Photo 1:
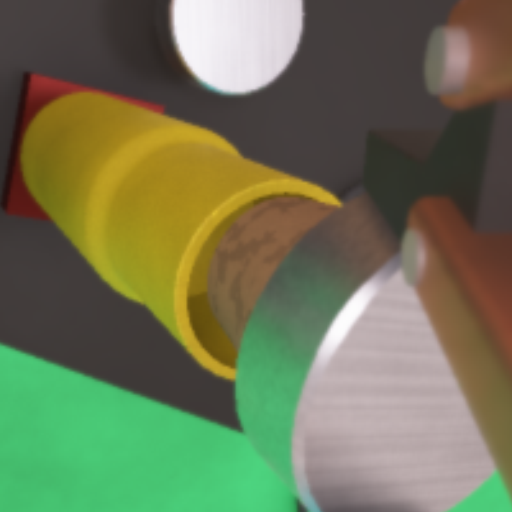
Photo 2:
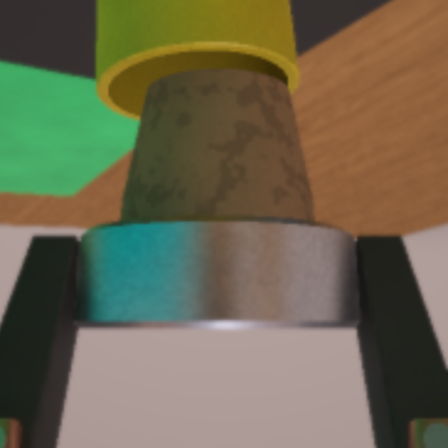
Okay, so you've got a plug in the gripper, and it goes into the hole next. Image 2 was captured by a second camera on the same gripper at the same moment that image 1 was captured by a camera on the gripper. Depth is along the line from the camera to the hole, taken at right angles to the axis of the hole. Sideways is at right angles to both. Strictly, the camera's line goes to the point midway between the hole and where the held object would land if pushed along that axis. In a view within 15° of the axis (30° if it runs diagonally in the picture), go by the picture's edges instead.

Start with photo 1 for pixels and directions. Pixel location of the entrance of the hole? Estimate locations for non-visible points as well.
(274, 285)
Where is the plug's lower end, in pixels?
(274, 270)
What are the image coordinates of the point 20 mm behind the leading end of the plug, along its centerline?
(346, 319)
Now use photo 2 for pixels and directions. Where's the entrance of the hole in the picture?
(198, 90)
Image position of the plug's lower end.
(218, 94)
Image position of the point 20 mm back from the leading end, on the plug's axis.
(217, 201)
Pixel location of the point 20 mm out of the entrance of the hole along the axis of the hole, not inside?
(205, 194)
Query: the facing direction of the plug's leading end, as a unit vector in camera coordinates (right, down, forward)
[0.00, -0.93, 0.37]
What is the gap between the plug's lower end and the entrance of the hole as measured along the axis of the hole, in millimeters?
1
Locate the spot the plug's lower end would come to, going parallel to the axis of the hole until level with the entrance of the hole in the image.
(217, 87)
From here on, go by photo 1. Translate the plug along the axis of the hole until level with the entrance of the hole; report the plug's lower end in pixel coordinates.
(270, 267)
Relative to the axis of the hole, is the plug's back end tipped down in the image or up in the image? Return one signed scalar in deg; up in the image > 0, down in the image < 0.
-1
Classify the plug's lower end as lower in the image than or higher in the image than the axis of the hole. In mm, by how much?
2 mm higher
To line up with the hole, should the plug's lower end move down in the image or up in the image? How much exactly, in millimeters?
2 mm down
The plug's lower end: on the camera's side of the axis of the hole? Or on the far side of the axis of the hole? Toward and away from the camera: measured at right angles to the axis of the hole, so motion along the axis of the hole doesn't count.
camera's side
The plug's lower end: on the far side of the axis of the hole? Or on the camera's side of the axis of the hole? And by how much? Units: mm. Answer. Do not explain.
3 mm to the camera's side
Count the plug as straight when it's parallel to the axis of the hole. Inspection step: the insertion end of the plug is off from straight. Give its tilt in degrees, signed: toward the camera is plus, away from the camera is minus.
5°
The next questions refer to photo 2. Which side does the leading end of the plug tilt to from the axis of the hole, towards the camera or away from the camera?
towards
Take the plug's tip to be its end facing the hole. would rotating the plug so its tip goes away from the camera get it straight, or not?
yes
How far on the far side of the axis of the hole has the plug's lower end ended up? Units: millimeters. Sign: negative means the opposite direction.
-1
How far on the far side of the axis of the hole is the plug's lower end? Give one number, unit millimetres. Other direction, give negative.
-1
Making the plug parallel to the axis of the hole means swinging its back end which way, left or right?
right
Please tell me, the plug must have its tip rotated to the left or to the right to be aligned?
To the left.
